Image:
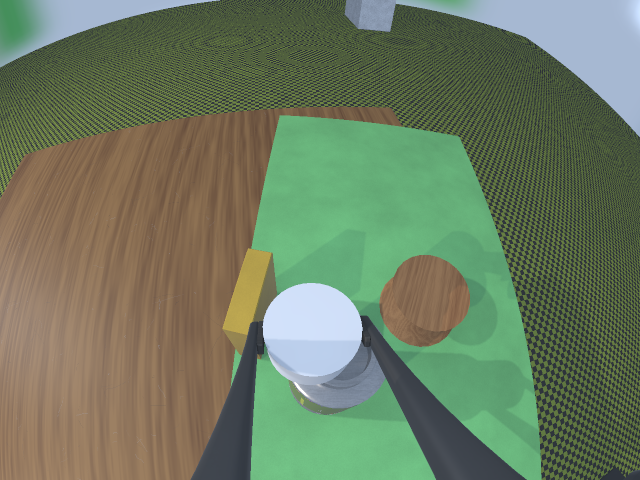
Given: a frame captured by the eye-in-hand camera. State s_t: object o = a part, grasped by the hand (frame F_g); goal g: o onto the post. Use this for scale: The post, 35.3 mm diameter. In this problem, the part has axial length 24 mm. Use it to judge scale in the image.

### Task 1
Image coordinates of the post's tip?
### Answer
(341, 350)

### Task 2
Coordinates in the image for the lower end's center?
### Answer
(309, 343)

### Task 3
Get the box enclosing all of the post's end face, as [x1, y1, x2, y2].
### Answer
[306, 318, 376, 385]

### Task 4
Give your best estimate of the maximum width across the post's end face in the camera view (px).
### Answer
71 px

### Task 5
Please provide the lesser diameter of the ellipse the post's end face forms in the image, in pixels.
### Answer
67 px

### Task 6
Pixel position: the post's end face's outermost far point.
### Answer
(351, 319)

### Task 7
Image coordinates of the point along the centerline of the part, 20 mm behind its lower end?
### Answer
(312, 330)

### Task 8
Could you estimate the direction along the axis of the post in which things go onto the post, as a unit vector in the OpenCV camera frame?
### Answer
[-0.07, 0.56, 0.82]

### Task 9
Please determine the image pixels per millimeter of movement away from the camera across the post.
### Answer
2.0

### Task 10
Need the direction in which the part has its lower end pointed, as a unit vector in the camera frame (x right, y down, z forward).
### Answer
[-0.08, 0.56, 0.82]

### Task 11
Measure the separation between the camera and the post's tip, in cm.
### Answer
15.1 cm

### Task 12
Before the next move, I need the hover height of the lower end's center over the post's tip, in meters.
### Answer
0.002 m

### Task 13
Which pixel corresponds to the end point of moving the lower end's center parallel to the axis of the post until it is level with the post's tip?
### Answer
(309, 344)

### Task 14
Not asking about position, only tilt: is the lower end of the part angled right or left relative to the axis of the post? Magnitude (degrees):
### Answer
Left, 0.5°
